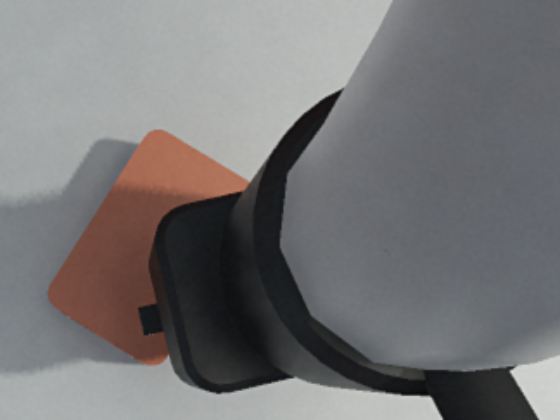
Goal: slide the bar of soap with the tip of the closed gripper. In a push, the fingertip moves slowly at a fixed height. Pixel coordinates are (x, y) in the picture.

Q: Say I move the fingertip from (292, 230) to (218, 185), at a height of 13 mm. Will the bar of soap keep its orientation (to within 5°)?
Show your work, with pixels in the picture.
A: In the picture, it goes mostly left.
The center of mass is at (154, 250).
The push's line passes above the center of mass.
Pushing left, above the center of mass, turns it counterclockwise.
Answer: No.
